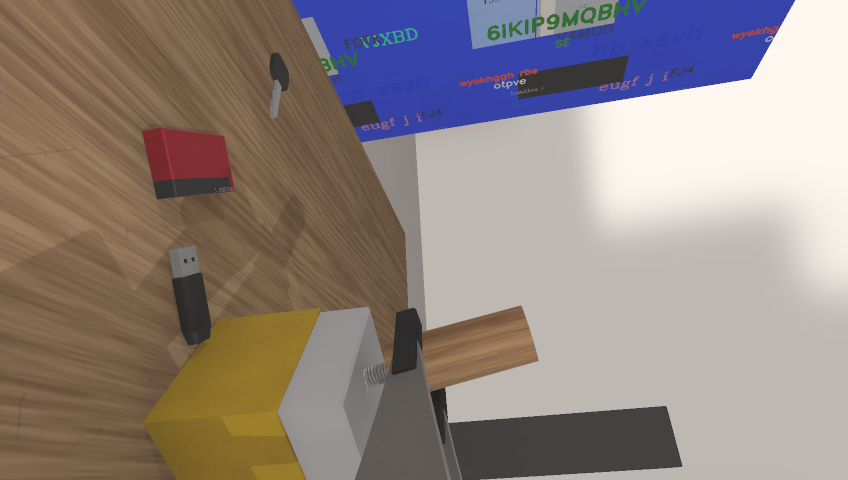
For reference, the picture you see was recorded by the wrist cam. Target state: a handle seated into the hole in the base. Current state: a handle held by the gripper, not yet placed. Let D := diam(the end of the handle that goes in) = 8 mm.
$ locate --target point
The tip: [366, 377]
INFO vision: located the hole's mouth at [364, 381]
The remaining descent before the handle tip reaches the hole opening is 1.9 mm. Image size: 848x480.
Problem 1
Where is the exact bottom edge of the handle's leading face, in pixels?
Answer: [368, 387]

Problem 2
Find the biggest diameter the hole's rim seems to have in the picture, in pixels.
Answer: 22 px

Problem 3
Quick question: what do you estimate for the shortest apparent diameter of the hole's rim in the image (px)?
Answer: 6 px

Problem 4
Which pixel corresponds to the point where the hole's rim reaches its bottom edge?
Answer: [365, 392]

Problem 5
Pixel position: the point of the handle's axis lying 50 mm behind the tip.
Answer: [488, 344]

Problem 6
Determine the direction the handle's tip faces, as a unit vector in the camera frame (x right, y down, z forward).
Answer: [-0.95, 0.29, 0.10]

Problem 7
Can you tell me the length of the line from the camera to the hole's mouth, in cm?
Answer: 20.7 cm

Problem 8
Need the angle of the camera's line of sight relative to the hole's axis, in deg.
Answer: 73.6 degrees

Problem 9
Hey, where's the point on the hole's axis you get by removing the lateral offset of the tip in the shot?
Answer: [369, 381]

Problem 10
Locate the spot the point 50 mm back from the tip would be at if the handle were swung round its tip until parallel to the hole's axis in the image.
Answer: [492, 365]

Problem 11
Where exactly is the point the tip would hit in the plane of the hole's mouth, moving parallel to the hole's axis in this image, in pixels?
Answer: [361, 378]

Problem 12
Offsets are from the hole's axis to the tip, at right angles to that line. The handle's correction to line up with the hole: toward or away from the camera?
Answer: Away

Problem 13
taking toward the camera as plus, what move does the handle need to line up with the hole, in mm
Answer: -4.0 mm

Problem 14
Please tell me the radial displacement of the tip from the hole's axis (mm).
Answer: 4.3 mm
